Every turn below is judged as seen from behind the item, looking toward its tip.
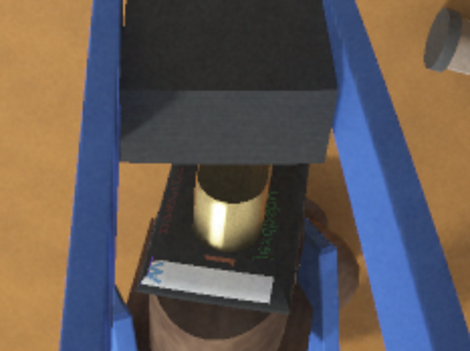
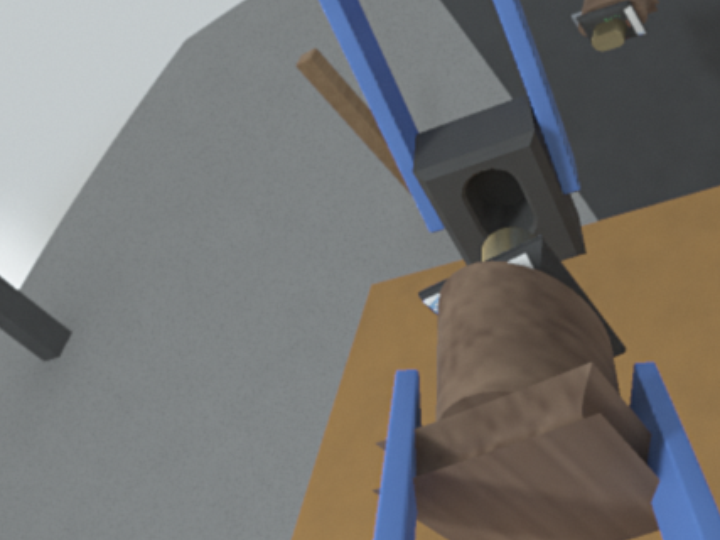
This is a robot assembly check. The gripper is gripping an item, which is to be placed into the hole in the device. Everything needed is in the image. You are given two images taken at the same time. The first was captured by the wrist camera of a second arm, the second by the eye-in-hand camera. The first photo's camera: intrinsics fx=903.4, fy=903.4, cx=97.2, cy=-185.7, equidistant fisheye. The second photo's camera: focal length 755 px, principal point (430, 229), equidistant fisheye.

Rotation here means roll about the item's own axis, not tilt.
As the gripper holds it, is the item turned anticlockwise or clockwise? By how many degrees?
31.7° anticlockwise
